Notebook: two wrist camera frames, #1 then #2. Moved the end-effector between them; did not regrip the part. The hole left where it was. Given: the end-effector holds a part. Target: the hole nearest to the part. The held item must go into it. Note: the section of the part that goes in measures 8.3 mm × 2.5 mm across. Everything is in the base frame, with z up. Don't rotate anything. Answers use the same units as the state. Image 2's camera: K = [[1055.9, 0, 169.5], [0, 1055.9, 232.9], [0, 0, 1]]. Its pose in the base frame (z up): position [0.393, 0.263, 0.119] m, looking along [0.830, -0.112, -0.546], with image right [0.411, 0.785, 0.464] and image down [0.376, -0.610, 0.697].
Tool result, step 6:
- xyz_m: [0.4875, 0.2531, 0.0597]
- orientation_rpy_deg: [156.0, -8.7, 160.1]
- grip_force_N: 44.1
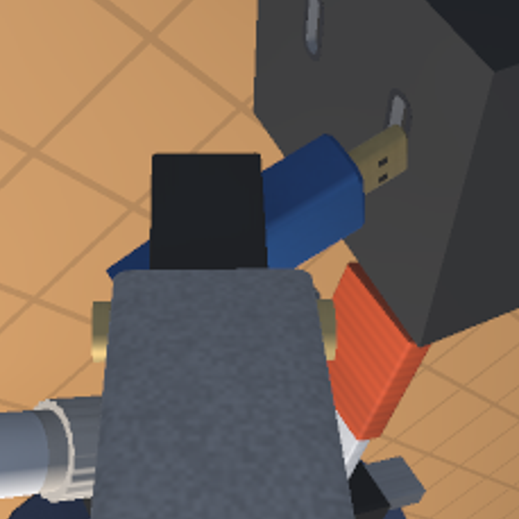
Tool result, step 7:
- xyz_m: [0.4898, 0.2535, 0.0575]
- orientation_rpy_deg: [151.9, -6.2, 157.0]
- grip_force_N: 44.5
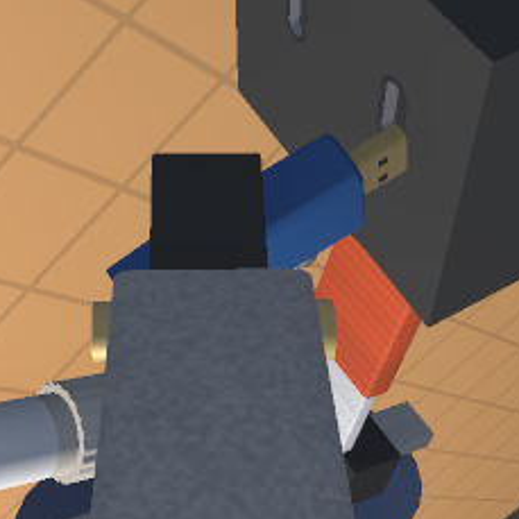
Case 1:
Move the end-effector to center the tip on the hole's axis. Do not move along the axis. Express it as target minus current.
[0.0000, 0.0000, -0.0046]

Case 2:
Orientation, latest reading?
[151.9, -6.2, 157.0]
